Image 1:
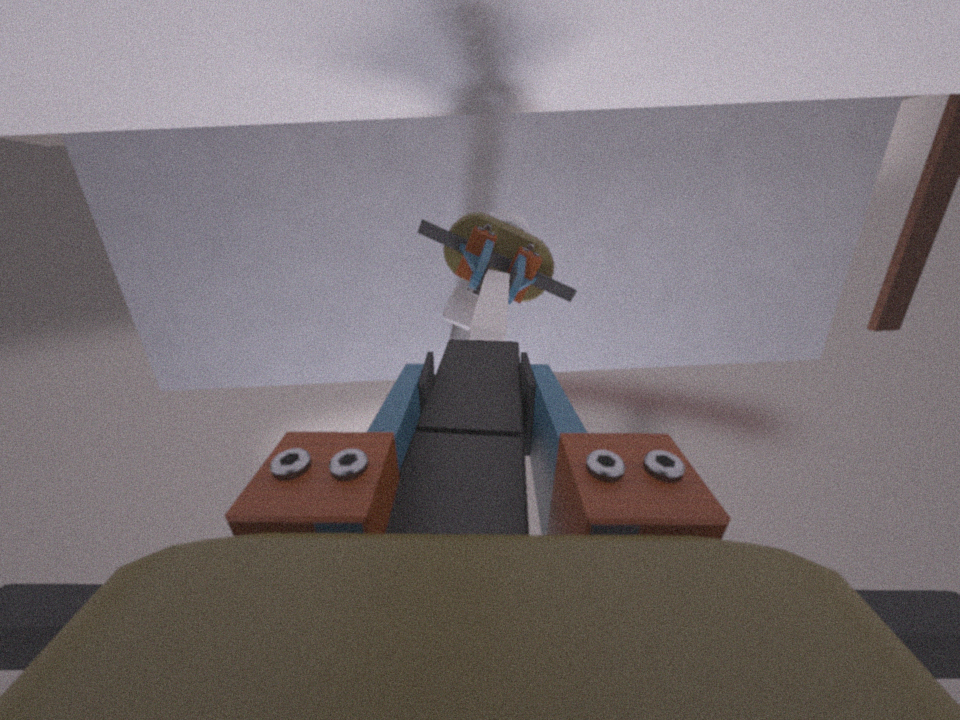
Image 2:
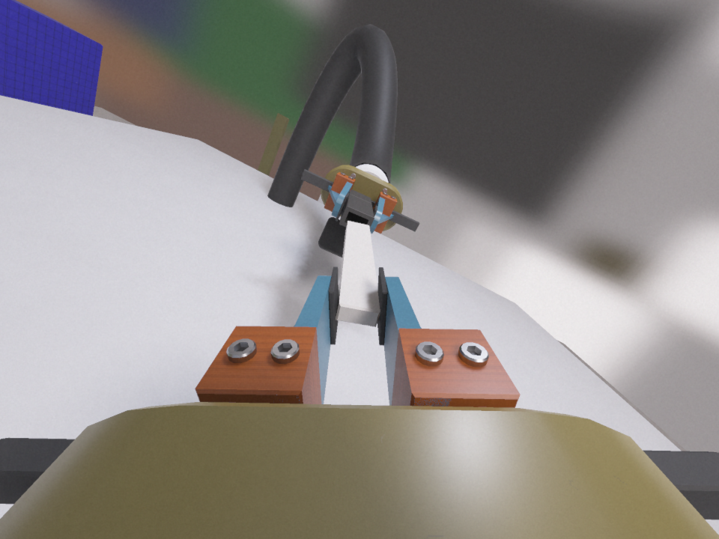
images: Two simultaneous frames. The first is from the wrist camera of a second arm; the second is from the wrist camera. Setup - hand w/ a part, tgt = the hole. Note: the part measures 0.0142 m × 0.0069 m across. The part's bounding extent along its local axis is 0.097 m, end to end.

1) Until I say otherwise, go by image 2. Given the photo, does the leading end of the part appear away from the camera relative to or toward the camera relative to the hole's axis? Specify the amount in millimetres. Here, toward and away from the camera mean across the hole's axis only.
2 mm toward
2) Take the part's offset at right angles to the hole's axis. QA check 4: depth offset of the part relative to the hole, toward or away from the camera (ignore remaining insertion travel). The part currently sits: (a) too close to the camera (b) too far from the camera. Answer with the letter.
a
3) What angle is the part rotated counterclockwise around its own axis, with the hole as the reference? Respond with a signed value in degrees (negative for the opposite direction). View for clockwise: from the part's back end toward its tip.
11.0
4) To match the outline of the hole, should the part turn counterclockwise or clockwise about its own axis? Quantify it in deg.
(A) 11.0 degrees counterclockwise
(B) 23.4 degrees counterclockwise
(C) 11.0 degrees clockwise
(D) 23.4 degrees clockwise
C
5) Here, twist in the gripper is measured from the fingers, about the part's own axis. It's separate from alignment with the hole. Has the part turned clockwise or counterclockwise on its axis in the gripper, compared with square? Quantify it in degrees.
12.1 degrees clockwise
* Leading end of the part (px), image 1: (486, 338)
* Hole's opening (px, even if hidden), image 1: (483, 361)
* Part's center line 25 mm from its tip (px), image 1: (490, 316)
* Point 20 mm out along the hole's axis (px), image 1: (486, 337)
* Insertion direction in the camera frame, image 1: [-0.09, 0.45, -0.89]
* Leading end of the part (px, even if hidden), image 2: (357, 227)
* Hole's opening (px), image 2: (356, 221)
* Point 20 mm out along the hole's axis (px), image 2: (356, 229)
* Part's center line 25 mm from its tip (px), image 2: (357, 241)
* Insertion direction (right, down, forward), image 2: [0.01, -0.44, 0.90]
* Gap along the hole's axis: 25 mm
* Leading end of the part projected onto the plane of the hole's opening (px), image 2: (357, 217)
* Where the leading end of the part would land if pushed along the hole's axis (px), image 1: (481, 368)
